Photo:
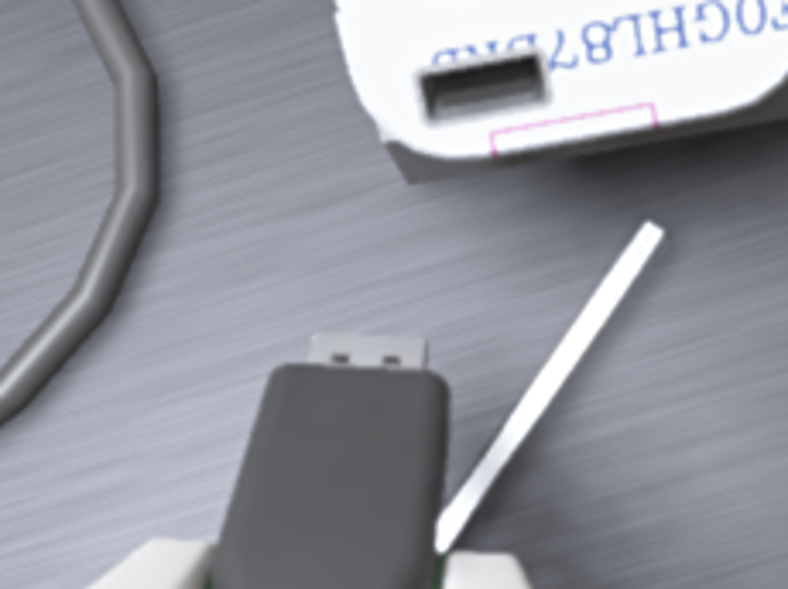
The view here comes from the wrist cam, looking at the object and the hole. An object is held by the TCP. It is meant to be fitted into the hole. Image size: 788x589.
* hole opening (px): (483, 87)
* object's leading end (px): (371, 353)
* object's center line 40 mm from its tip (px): (326, 569)
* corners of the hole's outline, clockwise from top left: (417, 74), (538, 51), (548, 100), (428, 122)
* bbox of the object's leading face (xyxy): [314, 331, 428, 375]
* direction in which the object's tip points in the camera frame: [0.02, -0.56, 0.83]
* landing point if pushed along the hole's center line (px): (379, 320)
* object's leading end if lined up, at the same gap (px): (479, 113)
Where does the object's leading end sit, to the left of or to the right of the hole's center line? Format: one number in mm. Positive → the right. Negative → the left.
-5.7
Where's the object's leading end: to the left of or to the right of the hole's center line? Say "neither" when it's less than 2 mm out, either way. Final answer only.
left
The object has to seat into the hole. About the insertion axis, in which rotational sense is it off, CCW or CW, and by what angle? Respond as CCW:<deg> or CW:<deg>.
CW:14
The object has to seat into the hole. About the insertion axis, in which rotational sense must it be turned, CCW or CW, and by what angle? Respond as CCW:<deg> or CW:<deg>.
CCW:14
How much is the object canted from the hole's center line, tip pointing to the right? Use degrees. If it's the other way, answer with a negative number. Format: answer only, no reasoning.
-1
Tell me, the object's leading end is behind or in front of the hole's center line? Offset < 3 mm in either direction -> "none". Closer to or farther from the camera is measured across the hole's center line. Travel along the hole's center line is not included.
behind
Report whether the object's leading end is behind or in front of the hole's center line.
behind
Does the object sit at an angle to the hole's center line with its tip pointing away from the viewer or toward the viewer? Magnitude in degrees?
toward, 1°
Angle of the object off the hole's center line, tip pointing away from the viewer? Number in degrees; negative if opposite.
-1
